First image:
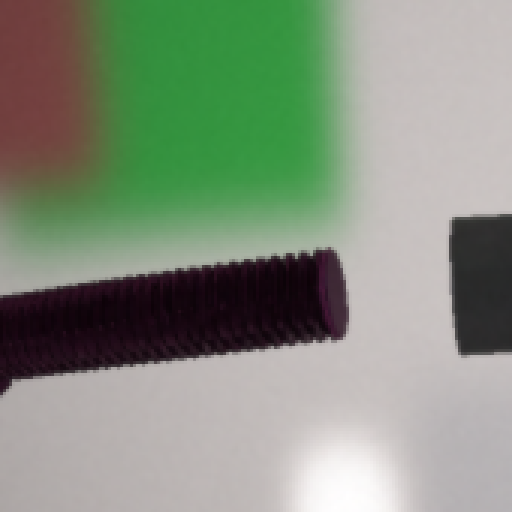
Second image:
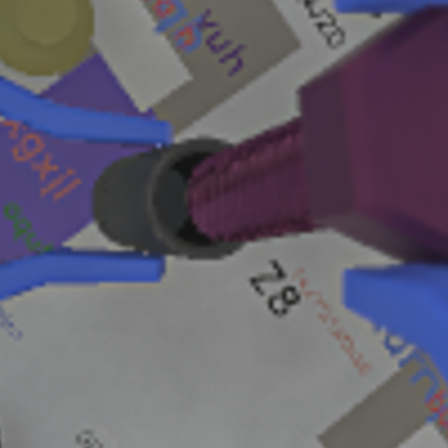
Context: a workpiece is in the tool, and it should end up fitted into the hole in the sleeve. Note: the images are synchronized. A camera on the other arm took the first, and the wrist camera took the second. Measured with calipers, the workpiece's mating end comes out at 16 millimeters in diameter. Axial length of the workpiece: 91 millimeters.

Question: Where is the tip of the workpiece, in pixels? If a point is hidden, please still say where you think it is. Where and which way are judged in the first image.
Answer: [338, 293]

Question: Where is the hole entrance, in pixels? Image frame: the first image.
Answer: [455, 286]

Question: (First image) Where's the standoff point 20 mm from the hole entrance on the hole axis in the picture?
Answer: [336, 293]

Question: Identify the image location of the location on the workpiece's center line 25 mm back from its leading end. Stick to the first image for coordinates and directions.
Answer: [201, 311]

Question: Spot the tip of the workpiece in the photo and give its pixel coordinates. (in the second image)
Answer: [229, 197]

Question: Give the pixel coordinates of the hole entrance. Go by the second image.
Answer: [205, 199]

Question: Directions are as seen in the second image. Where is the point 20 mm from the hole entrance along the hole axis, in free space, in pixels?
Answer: [232, 197]

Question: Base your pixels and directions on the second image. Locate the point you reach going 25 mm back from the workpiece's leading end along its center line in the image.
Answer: [273, 184]

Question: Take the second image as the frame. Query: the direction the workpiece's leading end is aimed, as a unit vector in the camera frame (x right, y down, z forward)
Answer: [-0.43, 0.09, 0.90]

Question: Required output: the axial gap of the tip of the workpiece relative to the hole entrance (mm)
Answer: 19.6

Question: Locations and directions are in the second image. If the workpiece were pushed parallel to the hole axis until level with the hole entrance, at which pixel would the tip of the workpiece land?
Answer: [204, 199]

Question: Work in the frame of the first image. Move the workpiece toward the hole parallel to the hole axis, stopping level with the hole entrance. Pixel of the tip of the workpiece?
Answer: [455, 286]

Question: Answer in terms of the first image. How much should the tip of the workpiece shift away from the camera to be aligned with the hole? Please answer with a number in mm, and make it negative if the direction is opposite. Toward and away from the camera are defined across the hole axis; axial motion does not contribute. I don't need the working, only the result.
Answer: 0.4

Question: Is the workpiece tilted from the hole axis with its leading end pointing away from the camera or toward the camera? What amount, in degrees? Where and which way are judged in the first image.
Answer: 1° toward

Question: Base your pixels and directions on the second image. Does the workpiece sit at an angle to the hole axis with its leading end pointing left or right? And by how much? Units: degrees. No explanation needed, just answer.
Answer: 1° left
